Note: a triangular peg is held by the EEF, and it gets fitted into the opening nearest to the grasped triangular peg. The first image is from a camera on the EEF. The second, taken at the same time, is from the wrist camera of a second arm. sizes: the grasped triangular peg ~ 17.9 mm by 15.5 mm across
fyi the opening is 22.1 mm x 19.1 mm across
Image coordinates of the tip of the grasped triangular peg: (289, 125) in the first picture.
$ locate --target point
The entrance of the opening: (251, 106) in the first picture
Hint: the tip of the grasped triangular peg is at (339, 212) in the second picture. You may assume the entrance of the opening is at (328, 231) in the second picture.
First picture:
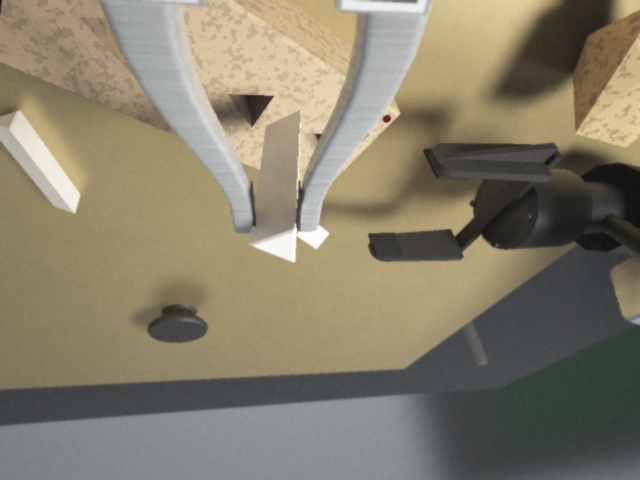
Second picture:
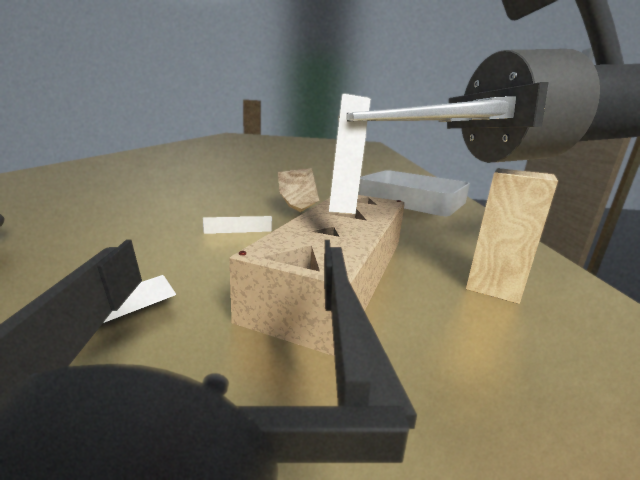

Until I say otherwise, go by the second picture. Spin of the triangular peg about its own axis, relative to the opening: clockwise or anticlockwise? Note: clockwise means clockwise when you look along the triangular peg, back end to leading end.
anticlockwise

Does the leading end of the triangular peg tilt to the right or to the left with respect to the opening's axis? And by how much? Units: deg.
left, 2°

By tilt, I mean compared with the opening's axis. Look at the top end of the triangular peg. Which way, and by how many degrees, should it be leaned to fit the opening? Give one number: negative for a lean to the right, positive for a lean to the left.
+2°

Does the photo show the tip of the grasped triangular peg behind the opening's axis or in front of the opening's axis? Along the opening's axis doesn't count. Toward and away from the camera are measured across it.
in front

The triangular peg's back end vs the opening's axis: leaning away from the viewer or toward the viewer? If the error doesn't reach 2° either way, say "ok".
away

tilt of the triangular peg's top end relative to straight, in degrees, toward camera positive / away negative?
-9°
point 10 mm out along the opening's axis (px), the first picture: (252, 119)
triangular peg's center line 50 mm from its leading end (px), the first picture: (283, 201)
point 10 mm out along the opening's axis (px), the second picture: (329, 218)
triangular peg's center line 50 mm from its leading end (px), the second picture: (349, 134)
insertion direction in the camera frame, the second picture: [-0.05, 0.94, 0.35]
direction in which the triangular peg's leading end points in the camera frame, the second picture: [-0.11, 0.98, 0.19]
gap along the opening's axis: 1.93 cm
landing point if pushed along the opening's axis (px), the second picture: (337, 239)
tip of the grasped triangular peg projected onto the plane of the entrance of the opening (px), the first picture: (284, 100)

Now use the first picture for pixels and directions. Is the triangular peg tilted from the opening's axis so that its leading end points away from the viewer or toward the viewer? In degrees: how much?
away, 5°
